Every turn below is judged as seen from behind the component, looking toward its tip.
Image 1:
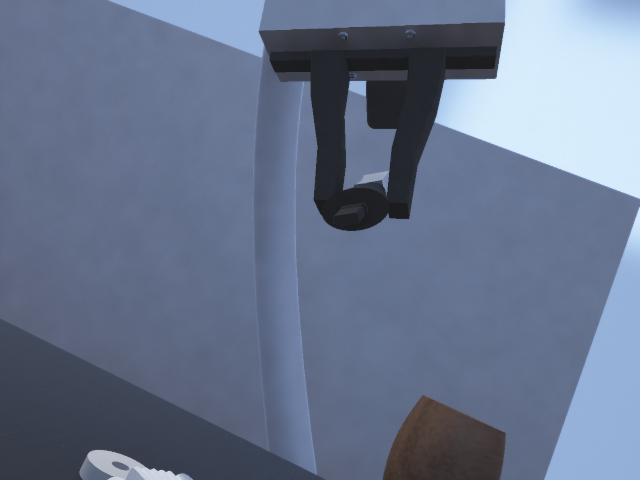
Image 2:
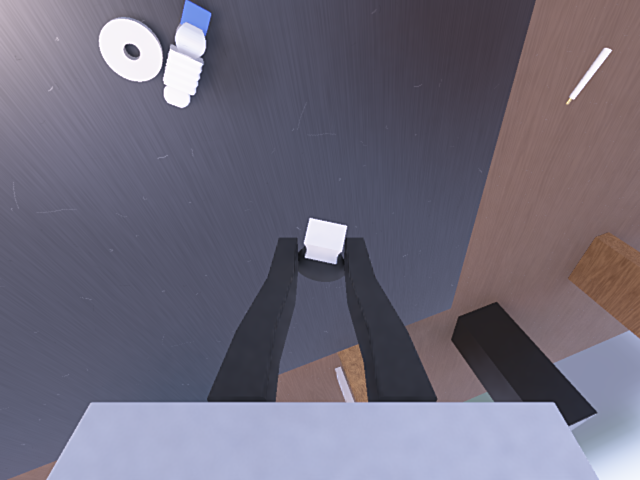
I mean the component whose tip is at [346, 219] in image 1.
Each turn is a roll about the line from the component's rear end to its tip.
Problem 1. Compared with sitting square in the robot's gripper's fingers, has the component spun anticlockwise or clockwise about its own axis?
Clockwise
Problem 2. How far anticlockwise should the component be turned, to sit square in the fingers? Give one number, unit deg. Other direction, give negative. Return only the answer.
+11.9
